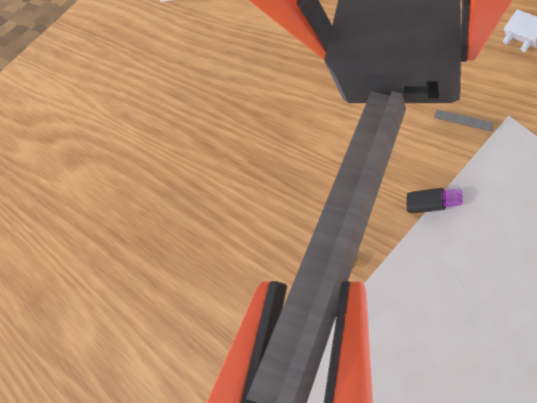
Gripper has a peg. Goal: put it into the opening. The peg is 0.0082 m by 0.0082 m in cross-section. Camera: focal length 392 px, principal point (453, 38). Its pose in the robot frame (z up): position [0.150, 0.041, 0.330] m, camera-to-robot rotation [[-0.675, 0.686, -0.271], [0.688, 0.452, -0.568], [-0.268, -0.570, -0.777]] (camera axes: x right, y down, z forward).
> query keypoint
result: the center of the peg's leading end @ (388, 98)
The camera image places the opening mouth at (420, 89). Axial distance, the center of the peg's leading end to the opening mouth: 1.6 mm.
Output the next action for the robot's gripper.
Swing the peg's back end 13° right and 3° towards the camera, pivoting on its tip. Move the peg 7.6 mm right and 2.3 mm towards the camera. Then slide it straight in.
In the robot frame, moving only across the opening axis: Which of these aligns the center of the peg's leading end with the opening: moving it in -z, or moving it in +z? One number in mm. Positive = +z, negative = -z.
-1.0
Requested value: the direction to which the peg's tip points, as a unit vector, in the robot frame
[-0.86, -0.52, -0.05]
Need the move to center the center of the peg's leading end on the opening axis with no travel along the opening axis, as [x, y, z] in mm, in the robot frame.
[-5.5, 5.6, -1.0]
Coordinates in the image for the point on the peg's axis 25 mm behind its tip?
(348, 205)
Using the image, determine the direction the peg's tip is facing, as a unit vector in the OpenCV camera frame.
[0.24, -0.79, 0.56]
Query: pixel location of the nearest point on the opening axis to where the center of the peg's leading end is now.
(420, 95)
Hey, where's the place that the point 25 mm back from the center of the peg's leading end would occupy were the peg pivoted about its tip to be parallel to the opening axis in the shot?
(375, 208)
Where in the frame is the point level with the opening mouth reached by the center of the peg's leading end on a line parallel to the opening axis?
(388, 92)
